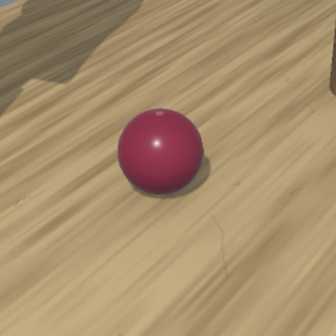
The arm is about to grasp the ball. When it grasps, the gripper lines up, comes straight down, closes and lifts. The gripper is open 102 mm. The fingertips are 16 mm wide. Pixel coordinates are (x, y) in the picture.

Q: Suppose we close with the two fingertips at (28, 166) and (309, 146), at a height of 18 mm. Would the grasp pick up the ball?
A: Yes
